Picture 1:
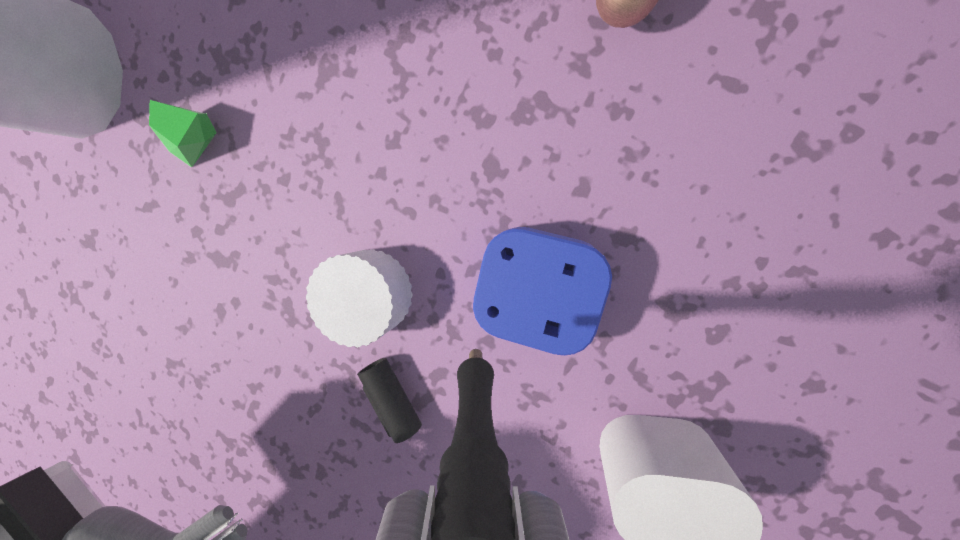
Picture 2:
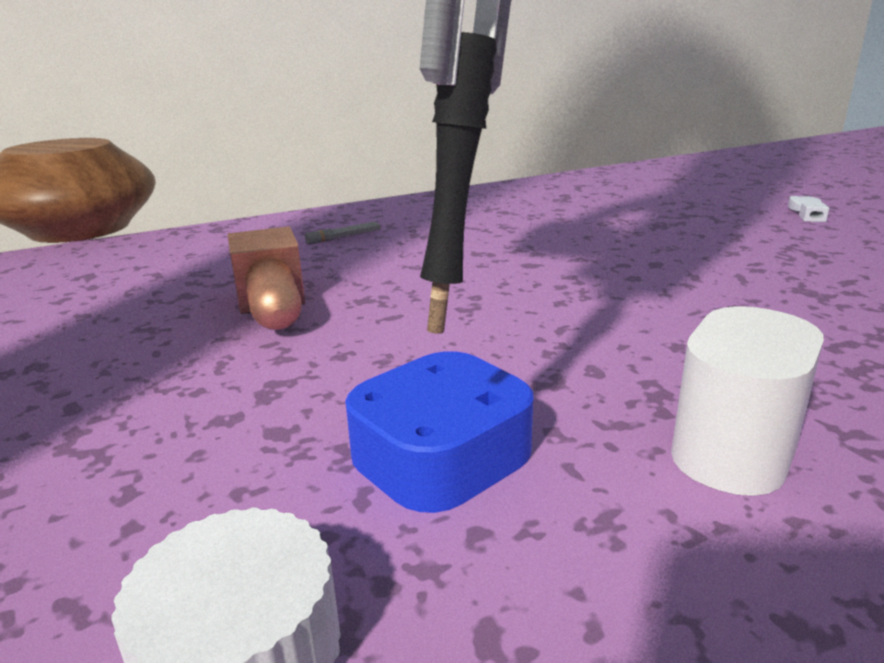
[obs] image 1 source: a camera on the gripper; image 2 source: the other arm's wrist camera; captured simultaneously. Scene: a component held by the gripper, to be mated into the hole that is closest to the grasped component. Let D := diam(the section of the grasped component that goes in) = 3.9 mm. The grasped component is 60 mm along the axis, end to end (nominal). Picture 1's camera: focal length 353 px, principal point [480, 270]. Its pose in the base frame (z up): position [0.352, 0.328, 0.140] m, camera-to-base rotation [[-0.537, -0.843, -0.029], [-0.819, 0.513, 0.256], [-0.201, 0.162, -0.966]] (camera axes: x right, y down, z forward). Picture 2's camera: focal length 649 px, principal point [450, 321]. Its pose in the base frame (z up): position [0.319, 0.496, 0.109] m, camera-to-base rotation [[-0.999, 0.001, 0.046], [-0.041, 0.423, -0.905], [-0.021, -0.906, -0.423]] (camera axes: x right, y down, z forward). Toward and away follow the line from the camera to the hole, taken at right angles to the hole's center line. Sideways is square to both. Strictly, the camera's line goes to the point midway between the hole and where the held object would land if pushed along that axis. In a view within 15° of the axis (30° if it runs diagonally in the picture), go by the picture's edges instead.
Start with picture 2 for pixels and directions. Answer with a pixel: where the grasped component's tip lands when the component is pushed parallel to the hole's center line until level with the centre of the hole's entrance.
[439, 437]
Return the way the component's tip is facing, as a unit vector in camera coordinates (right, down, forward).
[-0.12, 0.95, 0.27]
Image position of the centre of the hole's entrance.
[424, 430]
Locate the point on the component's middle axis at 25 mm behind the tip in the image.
[448, 217]
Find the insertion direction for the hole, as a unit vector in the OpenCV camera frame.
[0.02, 0.91, 0.42]
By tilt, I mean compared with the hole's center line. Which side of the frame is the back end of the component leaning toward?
Right
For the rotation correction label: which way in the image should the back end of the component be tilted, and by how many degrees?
Left, 8°
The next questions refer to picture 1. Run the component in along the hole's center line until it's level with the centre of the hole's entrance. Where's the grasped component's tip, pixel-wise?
[492, 324]
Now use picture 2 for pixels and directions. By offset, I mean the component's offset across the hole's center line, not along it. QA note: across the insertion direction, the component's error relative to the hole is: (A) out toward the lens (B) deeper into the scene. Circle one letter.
A
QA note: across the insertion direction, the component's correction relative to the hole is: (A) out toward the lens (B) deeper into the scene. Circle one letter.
B
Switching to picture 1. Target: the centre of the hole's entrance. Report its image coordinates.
[493, 311]
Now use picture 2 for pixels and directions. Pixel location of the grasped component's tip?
[435, 331]
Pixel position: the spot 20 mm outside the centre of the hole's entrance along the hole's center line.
[421, 358]
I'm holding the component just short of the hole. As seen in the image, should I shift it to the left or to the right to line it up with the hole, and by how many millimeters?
To the left, 3 mm
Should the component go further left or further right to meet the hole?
left
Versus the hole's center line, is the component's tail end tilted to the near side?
No
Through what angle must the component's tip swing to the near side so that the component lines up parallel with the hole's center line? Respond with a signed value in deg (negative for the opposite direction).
-9
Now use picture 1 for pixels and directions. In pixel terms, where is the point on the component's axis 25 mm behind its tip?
[475, 404]
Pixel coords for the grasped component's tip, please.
[475, 354]
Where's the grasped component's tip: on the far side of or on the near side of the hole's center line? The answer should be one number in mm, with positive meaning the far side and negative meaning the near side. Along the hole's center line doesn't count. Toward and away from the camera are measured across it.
4
